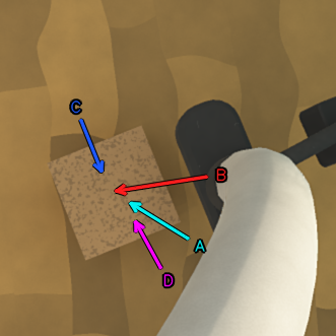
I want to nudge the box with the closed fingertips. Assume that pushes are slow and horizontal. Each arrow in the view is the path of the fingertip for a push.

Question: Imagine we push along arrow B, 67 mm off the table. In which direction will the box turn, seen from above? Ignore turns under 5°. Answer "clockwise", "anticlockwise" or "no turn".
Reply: no turn
